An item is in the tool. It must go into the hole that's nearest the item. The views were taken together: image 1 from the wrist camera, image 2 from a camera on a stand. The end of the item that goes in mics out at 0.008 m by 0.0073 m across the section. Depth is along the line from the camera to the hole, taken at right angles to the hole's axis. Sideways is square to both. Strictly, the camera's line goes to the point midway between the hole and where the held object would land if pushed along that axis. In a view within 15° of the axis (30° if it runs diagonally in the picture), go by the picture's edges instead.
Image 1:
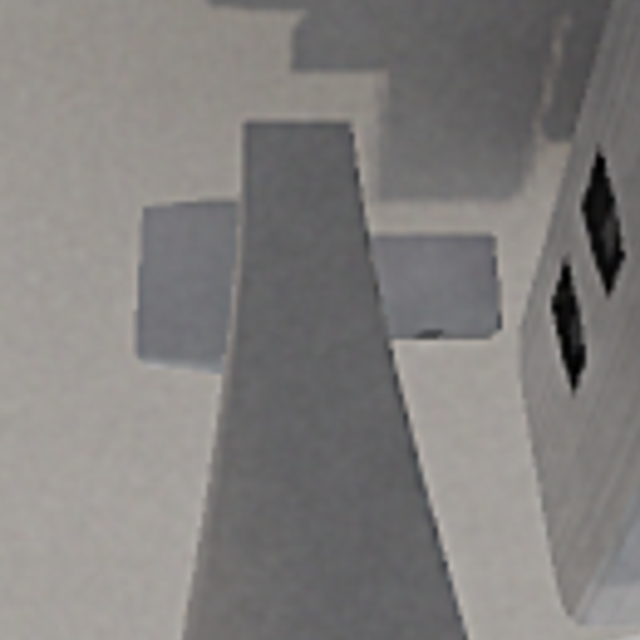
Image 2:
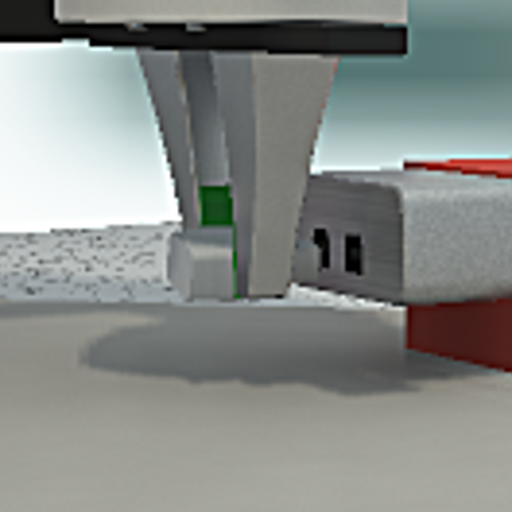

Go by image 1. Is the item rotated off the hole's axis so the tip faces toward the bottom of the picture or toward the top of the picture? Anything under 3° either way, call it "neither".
neither
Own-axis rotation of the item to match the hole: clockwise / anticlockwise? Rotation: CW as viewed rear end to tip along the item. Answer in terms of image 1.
Anticlockwise
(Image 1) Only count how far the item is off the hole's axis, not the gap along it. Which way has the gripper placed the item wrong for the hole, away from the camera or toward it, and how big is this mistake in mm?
Toward the camera, 4 mm.
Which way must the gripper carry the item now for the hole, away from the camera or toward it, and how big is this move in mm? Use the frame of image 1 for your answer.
Away from the camera, 4 mm.
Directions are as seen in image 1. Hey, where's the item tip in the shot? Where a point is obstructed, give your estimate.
(491, 287)
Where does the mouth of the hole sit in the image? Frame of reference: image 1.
(569, 327)
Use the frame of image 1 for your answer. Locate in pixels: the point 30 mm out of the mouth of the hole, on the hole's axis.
(234, 327)
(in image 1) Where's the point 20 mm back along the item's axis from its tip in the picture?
(263, 287)
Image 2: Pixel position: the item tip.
(312, 258)
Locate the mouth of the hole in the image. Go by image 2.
(353, 254)
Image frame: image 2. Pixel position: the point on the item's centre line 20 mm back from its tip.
(226, 263)
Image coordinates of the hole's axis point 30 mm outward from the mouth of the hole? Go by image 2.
(223, 260)
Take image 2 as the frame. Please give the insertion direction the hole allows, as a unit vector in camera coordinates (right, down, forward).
[0.81, -0.05, 0.59]
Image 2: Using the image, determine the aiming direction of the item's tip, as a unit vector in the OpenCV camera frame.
[0.81, -0.05, 0.59]
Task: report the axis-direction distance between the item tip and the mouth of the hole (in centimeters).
0.7 cm
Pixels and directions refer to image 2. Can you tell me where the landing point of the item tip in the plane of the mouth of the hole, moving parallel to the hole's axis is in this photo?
(344, 257)
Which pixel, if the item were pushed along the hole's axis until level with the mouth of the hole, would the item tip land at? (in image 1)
(575, 287)
